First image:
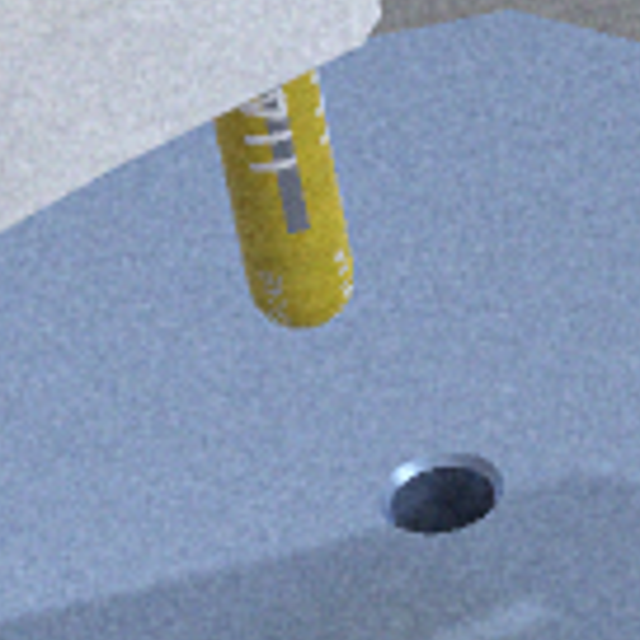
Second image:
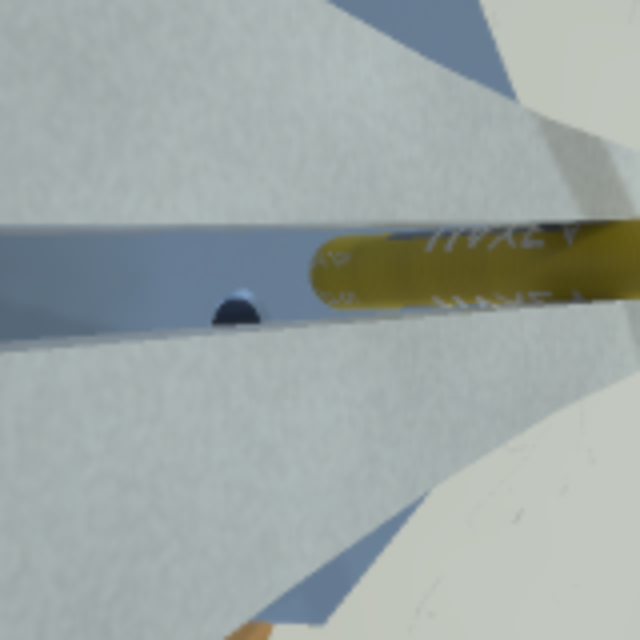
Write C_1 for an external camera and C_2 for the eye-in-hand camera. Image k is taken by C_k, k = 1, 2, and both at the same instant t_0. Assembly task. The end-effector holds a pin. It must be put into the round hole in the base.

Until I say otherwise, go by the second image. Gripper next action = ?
Shift the pin 4.5 mm toward the bottom of the picture and 4.3 mm to the far side. Then slide it straight in.
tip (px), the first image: (309, 318)
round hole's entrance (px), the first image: (441, 492)
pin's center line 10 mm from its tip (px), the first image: (280, 173)
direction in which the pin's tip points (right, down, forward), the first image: [0.04, 0.82, 0.57]
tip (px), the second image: (318, 274)
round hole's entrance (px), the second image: (242, 334)
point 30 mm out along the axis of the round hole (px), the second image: (550, 325)
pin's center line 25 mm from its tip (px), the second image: (592, 261)
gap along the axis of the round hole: 11.7 mm
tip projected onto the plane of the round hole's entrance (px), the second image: (203, 279)
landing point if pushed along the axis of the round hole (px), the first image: (341, 477)
